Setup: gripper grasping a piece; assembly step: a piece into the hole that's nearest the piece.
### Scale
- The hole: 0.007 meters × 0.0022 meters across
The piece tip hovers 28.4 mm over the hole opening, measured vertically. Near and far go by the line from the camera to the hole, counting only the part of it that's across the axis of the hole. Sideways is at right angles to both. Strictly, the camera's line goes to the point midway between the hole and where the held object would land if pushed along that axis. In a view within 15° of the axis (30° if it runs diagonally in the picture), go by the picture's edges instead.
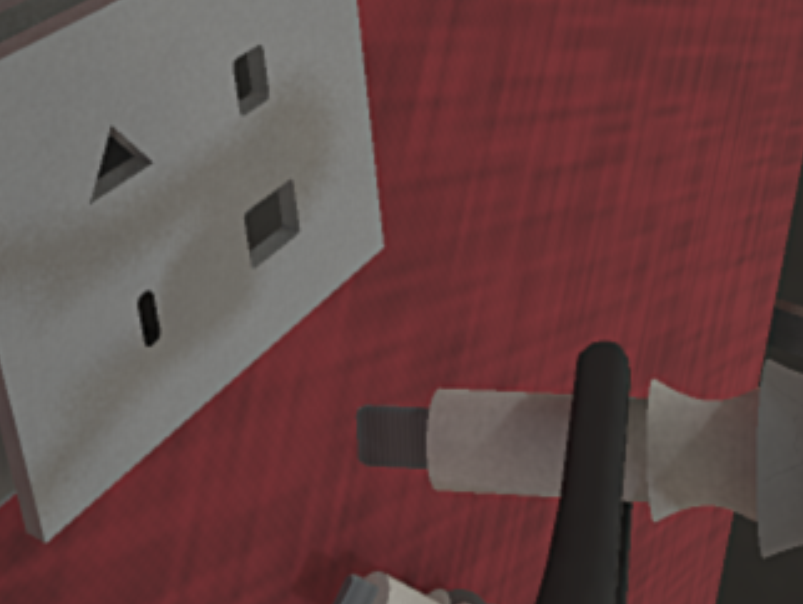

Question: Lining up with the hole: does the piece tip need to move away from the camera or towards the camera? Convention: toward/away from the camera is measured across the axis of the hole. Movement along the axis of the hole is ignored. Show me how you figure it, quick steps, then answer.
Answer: Tip at [359, 435], hole at [149, 318]
Gap along the axis ≈ 28.4 mm
Pushed straight in, it lands at [152, 343]
Its miss has a component of 14.7 px away from the camera
Scale that way ≈ 6.2 px/mm
Offset = 14.7 / 6.2 = 2.4 mm
So: Towards

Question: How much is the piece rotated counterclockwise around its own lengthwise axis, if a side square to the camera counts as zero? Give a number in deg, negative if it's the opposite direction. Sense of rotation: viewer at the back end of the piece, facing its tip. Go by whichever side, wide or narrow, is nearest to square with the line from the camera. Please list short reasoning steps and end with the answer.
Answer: Across its tip, its midline runs from [358, 409] to [361, 460]
Square to the camera, that would run from [363, 406] to [355, 464]
So it's rolled about 29° counterclockwise
So: 29

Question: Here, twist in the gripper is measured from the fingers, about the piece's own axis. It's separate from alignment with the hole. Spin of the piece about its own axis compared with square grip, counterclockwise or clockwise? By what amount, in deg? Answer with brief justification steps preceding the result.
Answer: Across its tip, its midline runs from [358, 409] to [361, 460]
Square in the fingers, that would run from [355, 414] to [364, 455]
So it's rolled about 16° clockwise
So: 16° clockwise

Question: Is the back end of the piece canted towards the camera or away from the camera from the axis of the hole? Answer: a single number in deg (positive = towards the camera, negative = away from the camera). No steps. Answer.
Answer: -8

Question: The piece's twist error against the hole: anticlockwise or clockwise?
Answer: The twist error is clockwise.

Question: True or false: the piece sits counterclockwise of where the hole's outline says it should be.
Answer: False.

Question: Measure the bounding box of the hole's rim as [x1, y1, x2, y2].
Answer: [137, 290, 160, 346]

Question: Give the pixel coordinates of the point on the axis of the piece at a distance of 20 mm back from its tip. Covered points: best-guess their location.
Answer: [557, 445]

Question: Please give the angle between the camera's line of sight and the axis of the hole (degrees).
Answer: 50
